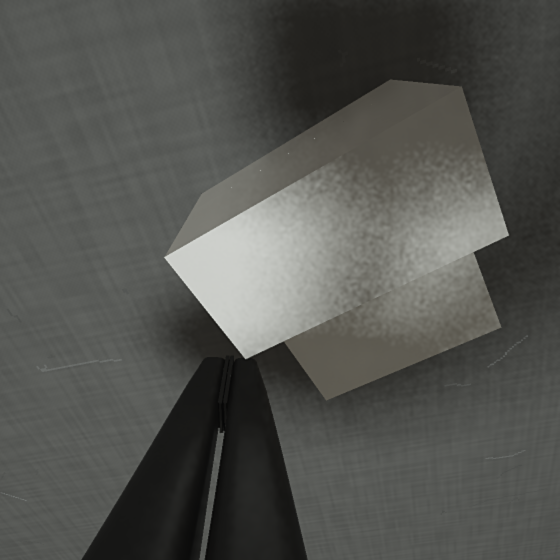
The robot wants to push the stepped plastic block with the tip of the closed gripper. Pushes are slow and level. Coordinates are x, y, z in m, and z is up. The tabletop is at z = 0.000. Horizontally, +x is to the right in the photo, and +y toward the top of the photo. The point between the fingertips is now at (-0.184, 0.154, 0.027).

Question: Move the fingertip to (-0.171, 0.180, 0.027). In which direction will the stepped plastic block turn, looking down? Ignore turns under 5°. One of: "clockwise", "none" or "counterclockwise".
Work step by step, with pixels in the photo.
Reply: The push goes from (230, 369) to (278, 288).
In the photo, it goes mostly up.
The center of mass is at (345, 248). Projected to the push's height, it's at (352, 267).
The push's line passes left of the center of mass.
Pushing up, left of the center of mass, turns it clockwise.
Answer: clockwise

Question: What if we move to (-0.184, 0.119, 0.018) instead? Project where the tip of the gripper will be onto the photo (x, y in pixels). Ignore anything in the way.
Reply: (239, 432)

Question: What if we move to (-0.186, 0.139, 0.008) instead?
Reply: (233, 367)

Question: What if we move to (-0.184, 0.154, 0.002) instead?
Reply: (238, 317)

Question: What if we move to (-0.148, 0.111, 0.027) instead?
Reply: (347, 470)

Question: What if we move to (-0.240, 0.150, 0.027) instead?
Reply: (31, 383)
